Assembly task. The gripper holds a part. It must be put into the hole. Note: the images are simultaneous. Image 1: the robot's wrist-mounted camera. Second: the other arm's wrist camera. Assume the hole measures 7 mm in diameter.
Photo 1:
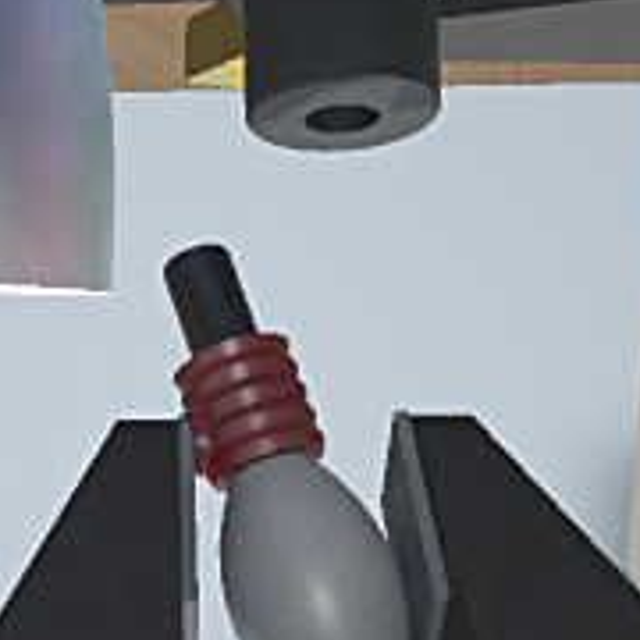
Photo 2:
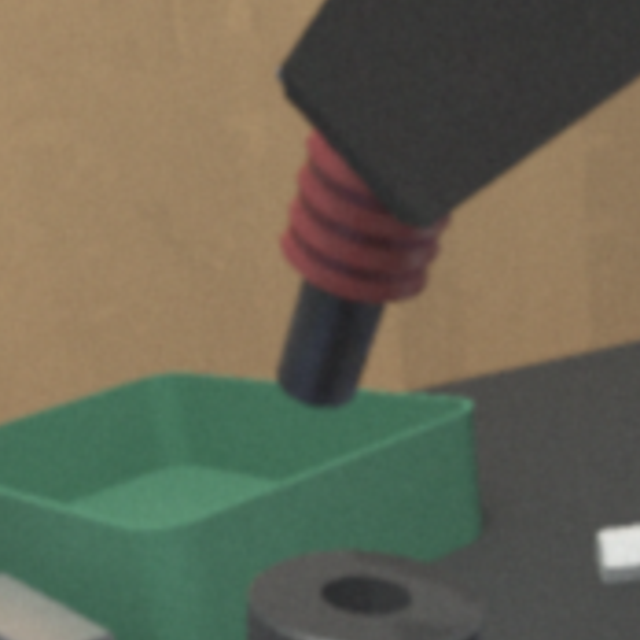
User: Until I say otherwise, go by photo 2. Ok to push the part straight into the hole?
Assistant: No. Tilt the part's tail end 12° to the left and 17° away from the viewer, pivoting on its tip. Move the part 5.3 mm to the right and 13.3 mm toward the viewer. Then slide it straight in.
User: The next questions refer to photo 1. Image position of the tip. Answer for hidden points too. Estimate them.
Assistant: x=195, y=261
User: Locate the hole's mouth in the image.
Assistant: x=342, y=119
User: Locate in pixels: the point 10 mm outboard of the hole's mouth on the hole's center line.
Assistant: x=345, y=226
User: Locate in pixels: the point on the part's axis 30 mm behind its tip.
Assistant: x=300, y=556
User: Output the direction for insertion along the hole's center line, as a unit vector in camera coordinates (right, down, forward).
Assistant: [-0.01, -1.00, 0.08]
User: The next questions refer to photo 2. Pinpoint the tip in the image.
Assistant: x=315, y=384
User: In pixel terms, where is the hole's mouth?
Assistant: x=366, y=595
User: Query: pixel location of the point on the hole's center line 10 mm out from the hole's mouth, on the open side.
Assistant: x=379, y=465
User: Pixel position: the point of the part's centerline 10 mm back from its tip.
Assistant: x=351, y=269
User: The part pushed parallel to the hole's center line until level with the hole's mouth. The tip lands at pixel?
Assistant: x=304, y=523
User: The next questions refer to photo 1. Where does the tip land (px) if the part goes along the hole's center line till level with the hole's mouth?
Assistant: x=193, y=141
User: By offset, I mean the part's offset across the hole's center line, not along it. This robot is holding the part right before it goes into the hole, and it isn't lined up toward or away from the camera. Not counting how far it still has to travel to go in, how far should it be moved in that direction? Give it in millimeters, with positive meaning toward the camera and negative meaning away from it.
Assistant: +3.8 mm
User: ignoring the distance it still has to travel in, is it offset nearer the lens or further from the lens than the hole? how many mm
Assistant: further from the lens, 3.8 mm
